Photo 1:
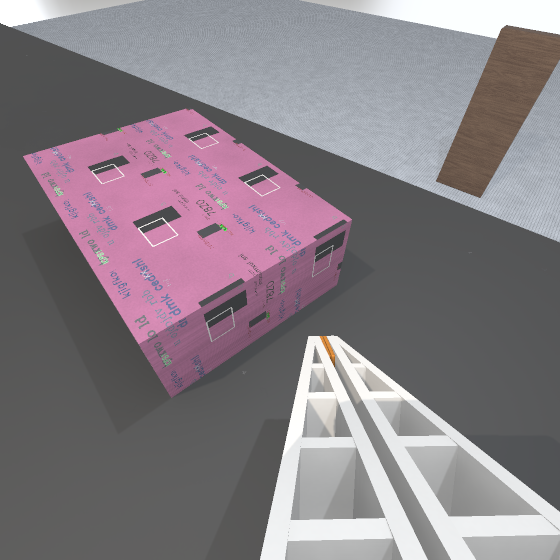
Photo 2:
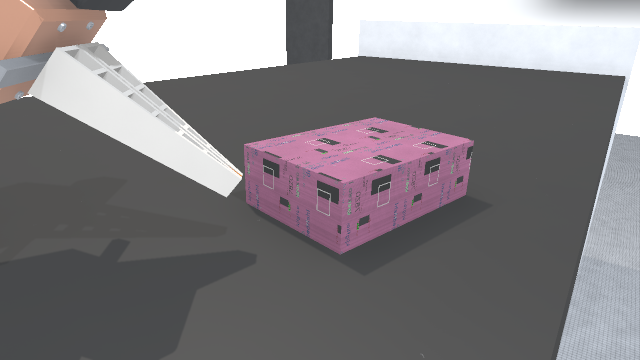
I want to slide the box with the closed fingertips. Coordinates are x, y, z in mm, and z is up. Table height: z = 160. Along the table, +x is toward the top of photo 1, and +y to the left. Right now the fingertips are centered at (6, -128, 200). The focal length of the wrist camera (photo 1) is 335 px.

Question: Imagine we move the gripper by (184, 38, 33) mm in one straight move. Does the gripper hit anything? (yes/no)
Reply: yes

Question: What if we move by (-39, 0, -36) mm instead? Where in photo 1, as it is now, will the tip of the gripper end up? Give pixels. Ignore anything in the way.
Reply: (320, 499)

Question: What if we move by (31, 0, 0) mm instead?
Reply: (316, 288)

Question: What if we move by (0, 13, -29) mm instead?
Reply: (284, 387)

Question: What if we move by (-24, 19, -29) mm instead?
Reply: (269, 448)

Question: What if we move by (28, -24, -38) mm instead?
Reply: (355, 342)

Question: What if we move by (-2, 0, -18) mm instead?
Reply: (317, 382)
